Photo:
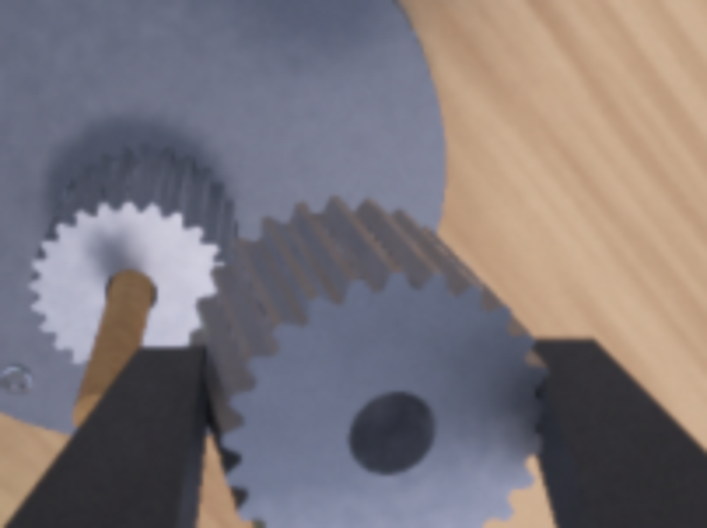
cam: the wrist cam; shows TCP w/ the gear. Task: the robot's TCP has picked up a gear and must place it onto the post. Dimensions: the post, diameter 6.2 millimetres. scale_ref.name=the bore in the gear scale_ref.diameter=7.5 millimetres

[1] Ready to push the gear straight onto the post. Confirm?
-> Not yet. Tilt the gear's back end 11° to the left and 9° away from the viewer, pivoting on its leading end. Shift the gear 23.5 mm to the left and 25.0 mm away from the viewer. Then push it straight on.
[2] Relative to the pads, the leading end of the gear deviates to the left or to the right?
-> left
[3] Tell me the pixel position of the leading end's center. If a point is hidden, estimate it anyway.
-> (332, 333)
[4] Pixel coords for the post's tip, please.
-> (97, 421)
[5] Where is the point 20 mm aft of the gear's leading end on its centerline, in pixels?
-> (390, 429)
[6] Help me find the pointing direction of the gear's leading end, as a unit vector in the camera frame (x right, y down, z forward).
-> [-0.23, -0.23, 0.94]
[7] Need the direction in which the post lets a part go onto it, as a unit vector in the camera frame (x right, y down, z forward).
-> [-0.01, -0.36, 0.93]
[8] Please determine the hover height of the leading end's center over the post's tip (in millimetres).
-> 16.4 mm
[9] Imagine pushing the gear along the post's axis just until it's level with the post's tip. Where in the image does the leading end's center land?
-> (328, 256)
